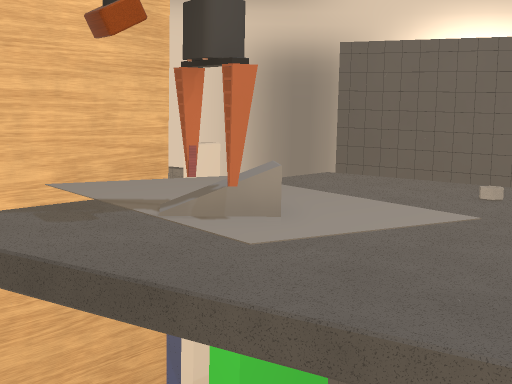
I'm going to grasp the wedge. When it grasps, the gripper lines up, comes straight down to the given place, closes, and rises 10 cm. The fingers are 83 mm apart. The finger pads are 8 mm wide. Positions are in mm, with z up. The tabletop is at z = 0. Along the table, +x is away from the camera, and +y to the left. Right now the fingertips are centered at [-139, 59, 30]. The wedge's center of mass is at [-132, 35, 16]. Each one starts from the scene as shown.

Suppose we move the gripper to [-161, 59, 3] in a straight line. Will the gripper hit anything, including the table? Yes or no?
Yes

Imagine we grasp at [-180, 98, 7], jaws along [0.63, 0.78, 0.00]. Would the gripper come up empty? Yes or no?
Yes

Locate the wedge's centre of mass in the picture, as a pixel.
[236, 195]

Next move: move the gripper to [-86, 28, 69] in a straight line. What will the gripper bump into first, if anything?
Nothing

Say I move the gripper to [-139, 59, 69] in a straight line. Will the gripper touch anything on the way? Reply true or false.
false

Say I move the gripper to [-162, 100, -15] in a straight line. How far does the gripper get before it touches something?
About 31 mm
